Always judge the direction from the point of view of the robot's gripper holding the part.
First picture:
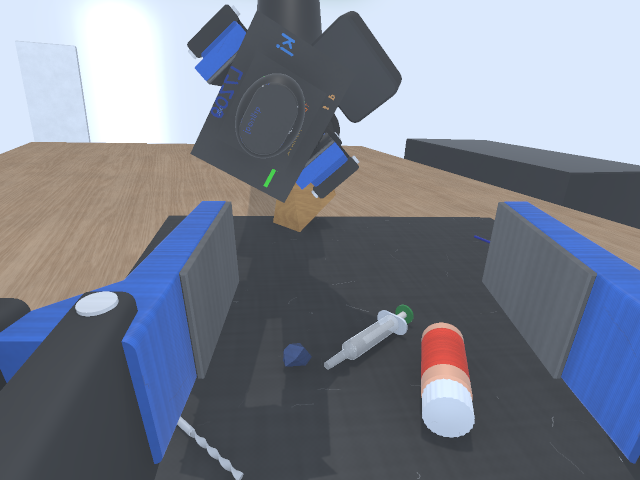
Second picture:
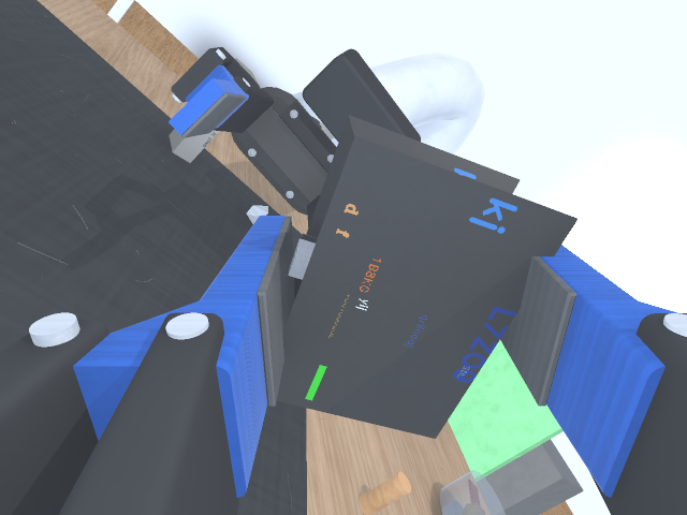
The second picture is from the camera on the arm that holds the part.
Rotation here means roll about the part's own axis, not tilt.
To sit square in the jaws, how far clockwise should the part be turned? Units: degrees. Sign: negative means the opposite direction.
-20

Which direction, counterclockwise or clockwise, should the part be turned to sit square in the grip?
counterclockwise
